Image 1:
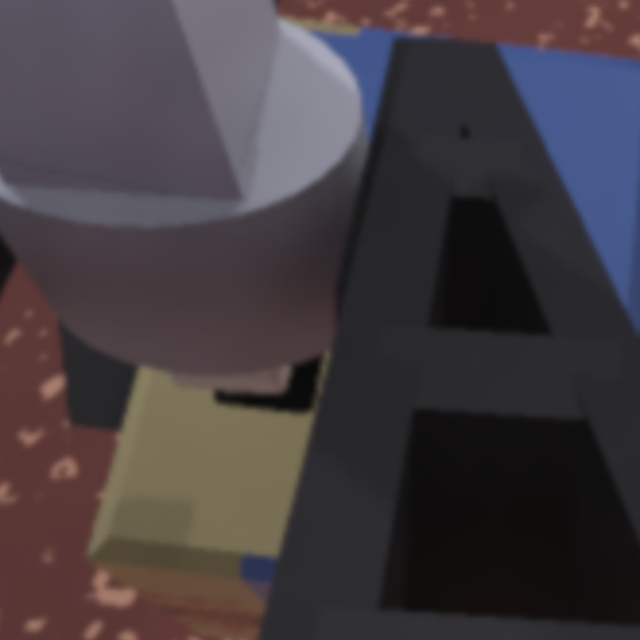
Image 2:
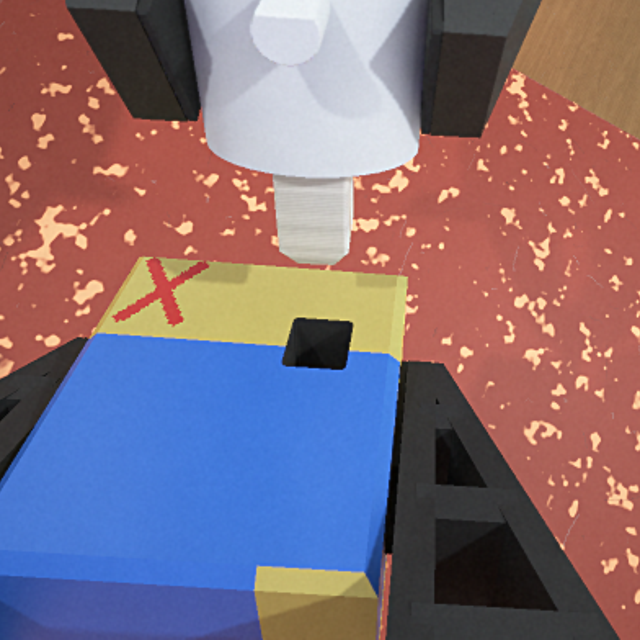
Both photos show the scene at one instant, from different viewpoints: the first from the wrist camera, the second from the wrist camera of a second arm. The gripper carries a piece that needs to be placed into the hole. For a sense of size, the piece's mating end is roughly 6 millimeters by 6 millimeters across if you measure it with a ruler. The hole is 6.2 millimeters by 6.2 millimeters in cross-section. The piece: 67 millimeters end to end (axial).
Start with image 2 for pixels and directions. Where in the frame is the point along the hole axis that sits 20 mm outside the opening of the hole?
[312, 175]
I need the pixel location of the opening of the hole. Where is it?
[318, 342]
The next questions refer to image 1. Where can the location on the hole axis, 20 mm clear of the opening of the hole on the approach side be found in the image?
[229, 260]
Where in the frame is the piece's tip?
[246, 343]
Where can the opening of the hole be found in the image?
[274, 354]
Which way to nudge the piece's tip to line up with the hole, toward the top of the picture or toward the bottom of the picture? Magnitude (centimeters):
up, 0.2 cm
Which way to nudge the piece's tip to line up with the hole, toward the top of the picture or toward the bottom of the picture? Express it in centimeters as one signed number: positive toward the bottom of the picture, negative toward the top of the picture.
-0.2
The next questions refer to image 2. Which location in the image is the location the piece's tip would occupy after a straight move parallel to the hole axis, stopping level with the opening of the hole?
[321, 329]
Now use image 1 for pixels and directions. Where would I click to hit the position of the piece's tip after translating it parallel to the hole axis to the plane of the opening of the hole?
[268, 385]
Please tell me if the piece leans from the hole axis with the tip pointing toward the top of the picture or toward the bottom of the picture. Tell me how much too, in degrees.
down, 3°
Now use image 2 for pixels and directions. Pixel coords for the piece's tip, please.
[318, 250]
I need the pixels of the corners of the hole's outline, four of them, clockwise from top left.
[294, 317], [354, 321], [345, 370], [280, 365]
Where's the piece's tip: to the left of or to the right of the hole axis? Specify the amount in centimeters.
0.0 cm
